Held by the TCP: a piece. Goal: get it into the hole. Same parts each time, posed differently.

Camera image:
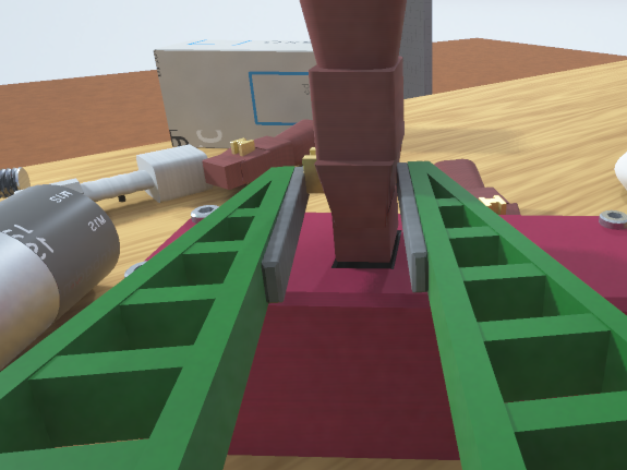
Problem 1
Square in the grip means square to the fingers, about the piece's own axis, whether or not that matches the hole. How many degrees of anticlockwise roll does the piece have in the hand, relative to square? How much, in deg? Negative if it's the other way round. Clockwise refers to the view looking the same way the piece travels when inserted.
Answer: -9

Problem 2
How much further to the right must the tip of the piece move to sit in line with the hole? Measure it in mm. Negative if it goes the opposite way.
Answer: 0

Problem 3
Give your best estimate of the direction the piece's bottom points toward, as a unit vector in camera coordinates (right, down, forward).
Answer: [0.00, 0.92, 0.39]

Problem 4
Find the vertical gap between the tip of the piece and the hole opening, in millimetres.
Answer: 1 mm

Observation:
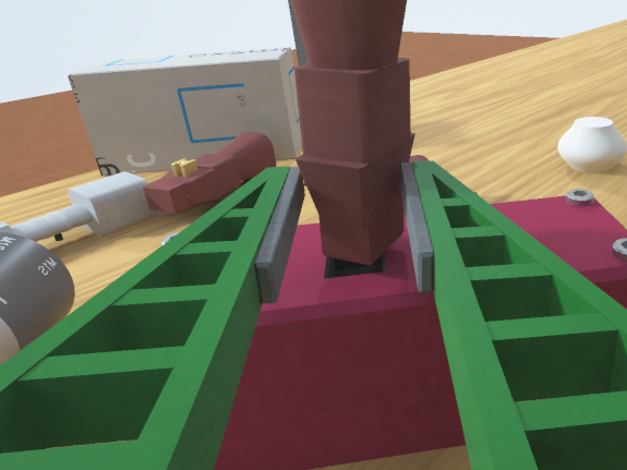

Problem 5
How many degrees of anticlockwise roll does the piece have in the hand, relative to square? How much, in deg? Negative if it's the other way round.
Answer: -29

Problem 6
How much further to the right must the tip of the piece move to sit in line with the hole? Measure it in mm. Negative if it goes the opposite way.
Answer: -2

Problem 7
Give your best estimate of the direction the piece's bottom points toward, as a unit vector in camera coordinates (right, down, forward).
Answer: [0.00, 0.92, 0.38]

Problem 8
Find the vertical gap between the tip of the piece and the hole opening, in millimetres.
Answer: 3 mm

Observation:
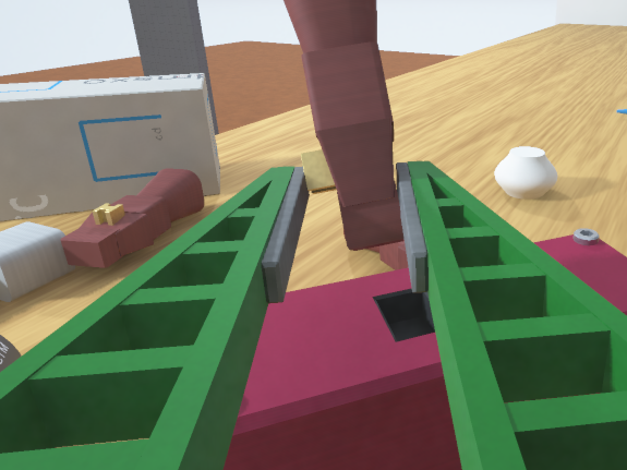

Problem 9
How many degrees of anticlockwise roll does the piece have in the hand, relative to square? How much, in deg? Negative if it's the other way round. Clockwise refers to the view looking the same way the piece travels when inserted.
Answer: -2

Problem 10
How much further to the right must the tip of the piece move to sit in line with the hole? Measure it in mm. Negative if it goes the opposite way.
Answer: +6

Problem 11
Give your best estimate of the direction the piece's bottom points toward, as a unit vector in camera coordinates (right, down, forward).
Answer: [0.20, 0.97, -0.10]

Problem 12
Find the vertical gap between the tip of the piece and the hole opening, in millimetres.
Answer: 16 mm

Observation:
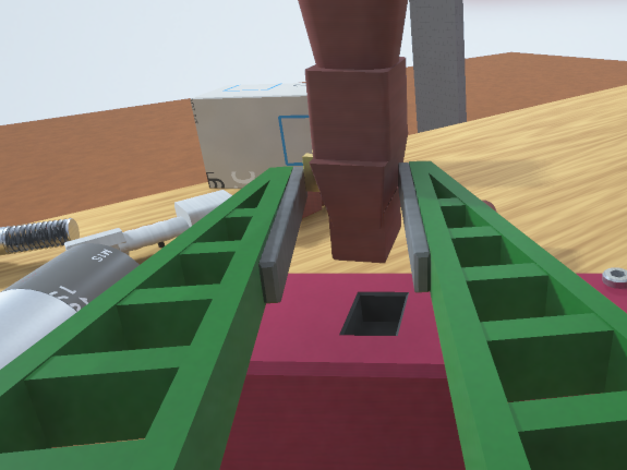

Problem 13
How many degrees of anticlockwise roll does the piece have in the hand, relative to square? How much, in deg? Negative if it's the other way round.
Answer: -15

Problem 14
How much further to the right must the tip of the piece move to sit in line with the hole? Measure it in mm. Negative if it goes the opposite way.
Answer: 0

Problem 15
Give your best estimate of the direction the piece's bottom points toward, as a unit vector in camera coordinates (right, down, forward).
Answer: [0.00, 0.92, 0.38]

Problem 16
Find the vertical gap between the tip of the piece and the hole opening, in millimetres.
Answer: 16 mm
